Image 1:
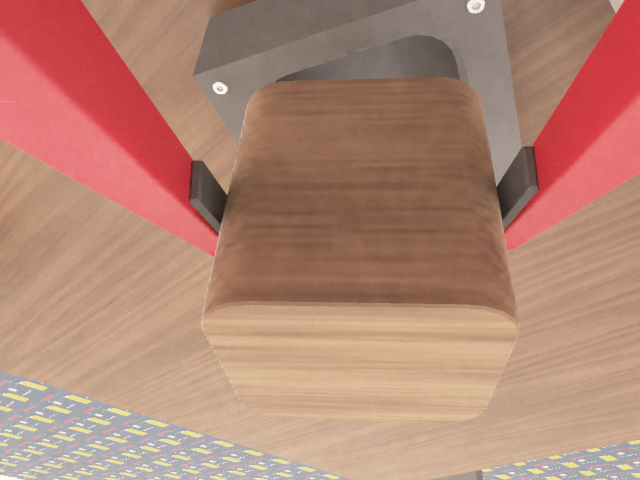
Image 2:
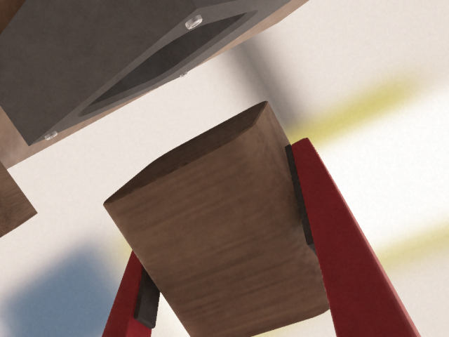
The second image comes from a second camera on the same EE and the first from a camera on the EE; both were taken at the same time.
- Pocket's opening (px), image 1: (375, 135)
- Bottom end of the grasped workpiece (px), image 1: (363, 165)
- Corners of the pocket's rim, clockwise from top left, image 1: (252, 90), (448, 28), (482, 174), (323, 210)
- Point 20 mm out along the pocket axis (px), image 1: (376, 184)
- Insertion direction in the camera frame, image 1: [0.04, -0.80, 0.60]
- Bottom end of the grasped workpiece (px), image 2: (191, 147)
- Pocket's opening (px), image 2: (170, 63)
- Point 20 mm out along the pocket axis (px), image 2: (200, 114)
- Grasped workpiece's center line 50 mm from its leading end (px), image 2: (264, 271)
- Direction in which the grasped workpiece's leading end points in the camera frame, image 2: [-0.49, -0.85, -0.19]
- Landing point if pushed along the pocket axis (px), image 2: (145, 72)
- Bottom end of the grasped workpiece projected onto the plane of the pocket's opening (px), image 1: (362, 95)
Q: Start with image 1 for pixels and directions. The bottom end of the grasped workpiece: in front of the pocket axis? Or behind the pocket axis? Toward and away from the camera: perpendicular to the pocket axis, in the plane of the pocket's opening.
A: In front
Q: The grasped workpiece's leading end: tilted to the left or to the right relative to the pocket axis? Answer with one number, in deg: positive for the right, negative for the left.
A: +1
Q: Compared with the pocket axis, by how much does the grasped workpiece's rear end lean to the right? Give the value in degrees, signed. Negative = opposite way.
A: -1
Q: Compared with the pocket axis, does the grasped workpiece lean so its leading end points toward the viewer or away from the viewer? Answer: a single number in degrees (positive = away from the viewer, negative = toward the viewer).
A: -1
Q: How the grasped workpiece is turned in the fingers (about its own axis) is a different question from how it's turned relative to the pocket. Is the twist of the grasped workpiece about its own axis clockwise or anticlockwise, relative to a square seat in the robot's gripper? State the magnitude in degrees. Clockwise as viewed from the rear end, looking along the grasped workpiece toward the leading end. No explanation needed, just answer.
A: 0°
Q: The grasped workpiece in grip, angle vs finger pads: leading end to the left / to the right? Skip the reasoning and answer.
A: Right
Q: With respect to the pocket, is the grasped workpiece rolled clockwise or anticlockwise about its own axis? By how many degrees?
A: Clockwise, 17°
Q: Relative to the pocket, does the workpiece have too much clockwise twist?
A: Yes.
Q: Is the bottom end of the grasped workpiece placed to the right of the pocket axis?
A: No
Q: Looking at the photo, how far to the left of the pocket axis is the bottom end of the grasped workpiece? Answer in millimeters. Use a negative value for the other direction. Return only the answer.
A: +3
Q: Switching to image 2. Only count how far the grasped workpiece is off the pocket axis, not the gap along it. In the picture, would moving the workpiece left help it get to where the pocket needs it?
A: No
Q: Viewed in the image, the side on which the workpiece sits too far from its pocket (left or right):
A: Left
